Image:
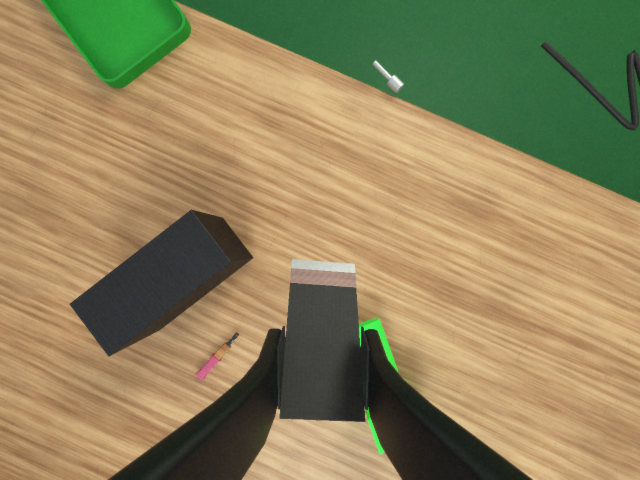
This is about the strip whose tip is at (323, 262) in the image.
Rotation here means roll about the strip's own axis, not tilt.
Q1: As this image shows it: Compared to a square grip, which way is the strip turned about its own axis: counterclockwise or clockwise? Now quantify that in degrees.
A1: 7° clockwise
